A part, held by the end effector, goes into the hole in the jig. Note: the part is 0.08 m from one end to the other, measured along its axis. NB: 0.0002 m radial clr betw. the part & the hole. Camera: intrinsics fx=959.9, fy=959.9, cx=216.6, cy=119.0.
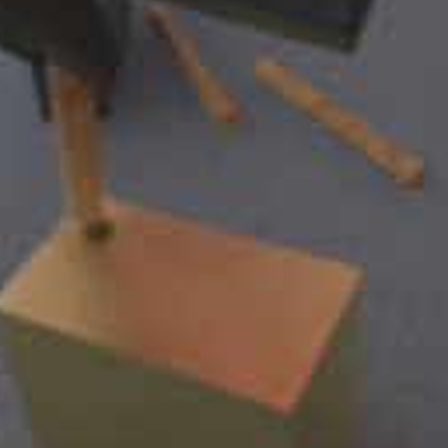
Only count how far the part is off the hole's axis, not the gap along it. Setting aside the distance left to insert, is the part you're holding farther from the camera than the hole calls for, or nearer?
Farther
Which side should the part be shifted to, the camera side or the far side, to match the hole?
The camera side, 2.4 mm.
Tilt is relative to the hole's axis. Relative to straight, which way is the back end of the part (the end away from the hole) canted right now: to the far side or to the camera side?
Camera side
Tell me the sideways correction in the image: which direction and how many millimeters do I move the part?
Right, 2.4 mm
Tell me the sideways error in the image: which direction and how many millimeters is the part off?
Left, 2.4 mm
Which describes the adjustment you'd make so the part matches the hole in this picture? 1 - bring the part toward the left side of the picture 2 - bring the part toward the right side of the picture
2
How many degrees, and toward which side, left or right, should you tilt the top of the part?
4 degrees, left
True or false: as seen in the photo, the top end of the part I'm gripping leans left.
False
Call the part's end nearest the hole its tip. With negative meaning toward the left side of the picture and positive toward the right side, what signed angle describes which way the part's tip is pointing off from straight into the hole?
-4°
